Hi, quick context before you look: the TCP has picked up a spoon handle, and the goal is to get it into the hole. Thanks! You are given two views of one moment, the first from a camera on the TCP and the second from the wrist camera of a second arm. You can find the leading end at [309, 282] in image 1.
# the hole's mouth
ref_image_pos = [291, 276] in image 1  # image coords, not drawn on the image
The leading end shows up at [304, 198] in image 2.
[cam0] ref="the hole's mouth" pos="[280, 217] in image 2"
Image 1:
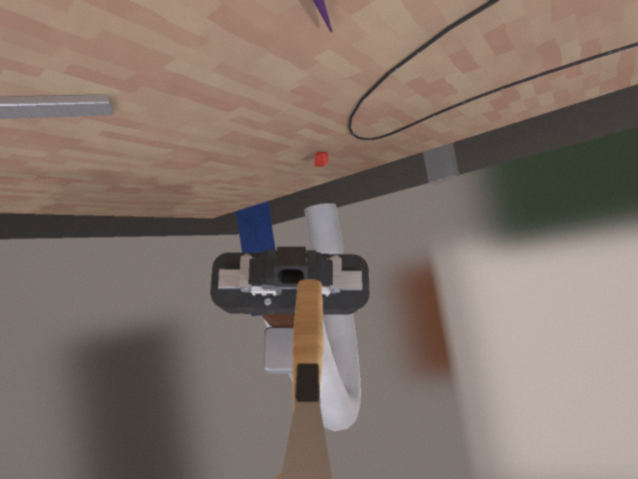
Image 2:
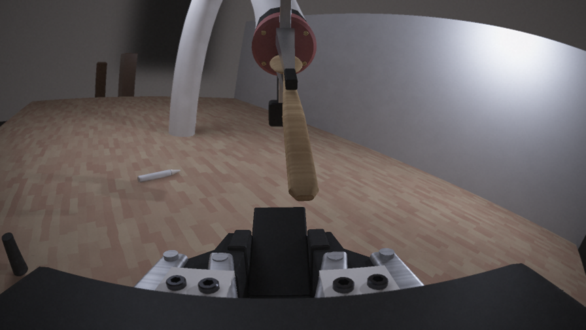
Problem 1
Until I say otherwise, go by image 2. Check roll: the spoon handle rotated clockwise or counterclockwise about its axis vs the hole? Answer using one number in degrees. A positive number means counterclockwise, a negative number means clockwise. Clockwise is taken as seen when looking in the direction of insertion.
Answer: 2
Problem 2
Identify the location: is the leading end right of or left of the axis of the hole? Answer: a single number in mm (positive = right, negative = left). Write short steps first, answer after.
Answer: Leading end at [304, 198], hole at [280, 217]
Gap along the axis ≈ 11.1 mm
Pushed straight in, it lands at [306, 218]
Its miss has a component of 26.2 px right
Scale that way ≈ 2.45 px/mm
Offset = 26.2 / 2.45 = 10.7 mm
So: 10.7
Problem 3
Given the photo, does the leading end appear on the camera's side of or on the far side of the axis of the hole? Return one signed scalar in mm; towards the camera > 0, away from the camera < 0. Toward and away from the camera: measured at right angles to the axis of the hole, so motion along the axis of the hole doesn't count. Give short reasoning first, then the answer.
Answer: Image 2: leading end at [304, 198], hole at [280, 217]
Image 1: leading end at [309, 282], hole at [291, 276]
Let g be the gap along the axis, d the offset away from image 2's camera, and s the offset to the right in image 2
s ≈ 10.7 mm
In image 2 it looks 8.6 mm out along the axis: 0.8 g - 0.6 d + 0.04 s = 8.6
In image 1 it looks 3.5 mm out along the axis: 0.37 g - 0.93 d + 0.03 s = 3.5
Solving: g = 10.9 mm, d = 0.9 mm
So: -0.9
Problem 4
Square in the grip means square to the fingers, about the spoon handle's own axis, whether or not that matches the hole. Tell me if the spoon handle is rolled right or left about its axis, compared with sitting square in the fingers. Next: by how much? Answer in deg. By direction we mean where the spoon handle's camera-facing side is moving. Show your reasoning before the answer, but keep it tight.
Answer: Across its leading end, its midline runs from [295, 198] to [314, 197]
Square in the fingers, that would run from [295, 198] to [314, 197]
So it's rolled about 0°
So: 0 degrees
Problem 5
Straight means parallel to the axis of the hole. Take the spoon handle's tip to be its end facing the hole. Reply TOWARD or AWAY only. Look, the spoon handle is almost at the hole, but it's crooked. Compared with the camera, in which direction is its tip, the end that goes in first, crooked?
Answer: AWAY
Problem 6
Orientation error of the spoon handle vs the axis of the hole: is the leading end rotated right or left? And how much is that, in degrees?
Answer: right, 3 degrees
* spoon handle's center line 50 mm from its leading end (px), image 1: [308, 330]
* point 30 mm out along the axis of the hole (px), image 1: [290, 297]
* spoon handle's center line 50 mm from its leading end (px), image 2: [295, 128]
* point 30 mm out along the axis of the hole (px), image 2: [280, 168]
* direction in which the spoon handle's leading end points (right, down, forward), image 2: [0.08, 0.70, -0.71]
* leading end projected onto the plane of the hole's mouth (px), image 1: [309, 275]
